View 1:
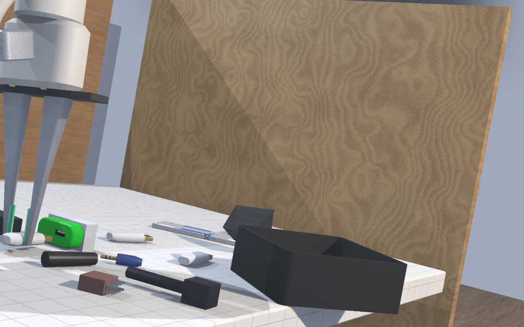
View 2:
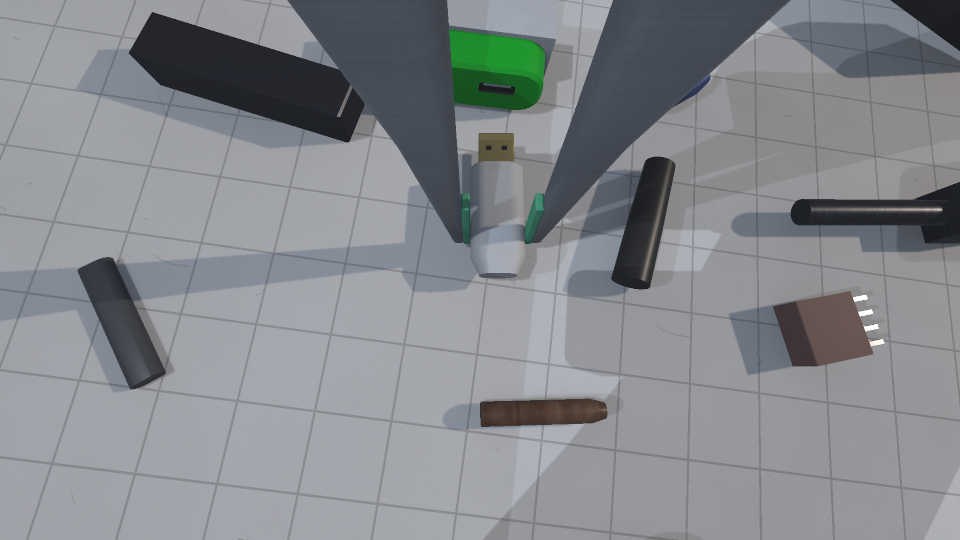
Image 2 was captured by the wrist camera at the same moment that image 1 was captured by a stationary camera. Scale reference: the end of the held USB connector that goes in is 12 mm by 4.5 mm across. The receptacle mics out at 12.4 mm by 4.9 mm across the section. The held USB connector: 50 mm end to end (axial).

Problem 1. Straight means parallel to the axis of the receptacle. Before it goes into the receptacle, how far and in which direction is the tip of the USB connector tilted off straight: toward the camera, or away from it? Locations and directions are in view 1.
5° away from the camera
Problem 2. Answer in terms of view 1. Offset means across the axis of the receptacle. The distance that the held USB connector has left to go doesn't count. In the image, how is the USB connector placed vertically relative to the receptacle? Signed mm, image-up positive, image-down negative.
-4 mm
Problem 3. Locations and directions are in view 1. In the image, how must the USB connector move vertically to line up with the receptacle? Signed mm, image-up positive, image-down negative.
+4 mm
